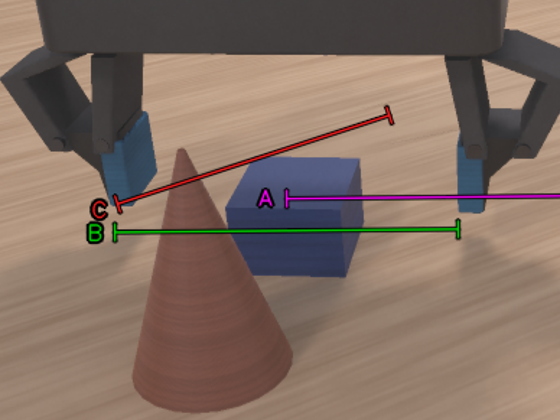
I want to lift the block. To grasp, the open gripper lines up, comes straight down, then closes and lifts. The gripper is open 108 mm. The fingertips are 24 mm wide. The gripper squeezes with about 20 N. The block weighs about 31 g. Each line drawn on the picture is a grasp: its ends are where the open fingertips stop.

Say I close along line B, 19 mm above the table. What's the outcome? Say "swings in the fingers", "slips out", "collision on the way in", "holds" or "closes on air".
holds
